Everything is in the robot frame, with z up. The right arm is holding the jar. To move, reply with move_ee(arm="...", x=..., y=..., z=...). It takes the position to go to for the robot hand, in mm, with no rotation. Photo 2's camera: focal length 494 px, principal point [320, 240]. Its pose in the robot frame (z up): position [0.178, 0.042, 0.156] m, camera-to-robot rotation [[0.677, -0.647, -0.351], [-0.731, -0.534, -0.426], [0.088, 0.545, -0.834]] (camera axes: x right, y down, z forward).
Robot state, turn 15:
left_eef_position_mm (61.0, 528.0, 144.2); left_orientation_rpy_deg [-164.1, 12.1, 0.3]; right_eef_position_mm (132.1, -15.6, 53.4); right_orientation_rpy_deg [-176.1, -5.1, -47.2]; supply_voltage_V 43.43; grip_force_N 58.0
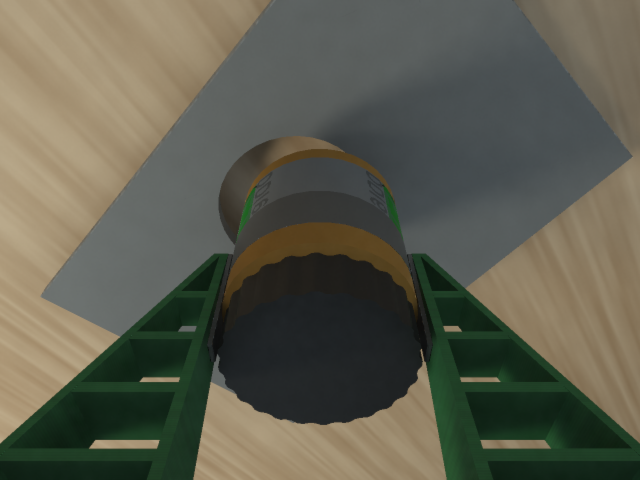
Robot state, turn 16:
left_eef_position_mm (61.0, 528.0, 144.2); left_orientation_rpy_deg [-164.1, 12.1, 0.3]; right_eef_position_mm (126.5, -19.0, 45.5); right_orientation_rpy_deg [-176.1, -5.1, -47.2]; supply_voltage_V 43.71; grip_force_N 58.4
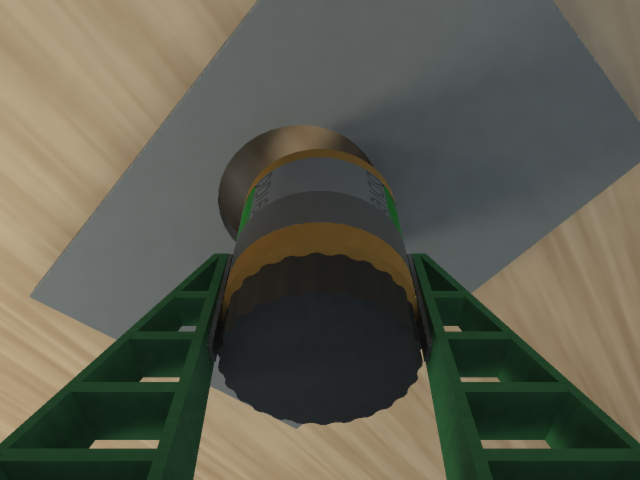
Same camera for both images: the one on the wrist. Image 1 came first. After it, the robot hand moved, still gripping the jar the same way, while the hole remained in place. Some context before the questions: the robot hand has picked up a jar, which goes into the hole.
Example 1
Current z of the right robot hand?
45.5 mm

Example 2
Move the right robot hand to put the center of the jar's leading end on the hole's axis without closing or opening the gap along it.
move_ee(arm="right", x=123.8, y=-13.2, z=45.5)

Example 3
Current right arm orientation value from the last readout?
[-176.1, -5.1, -47.2]
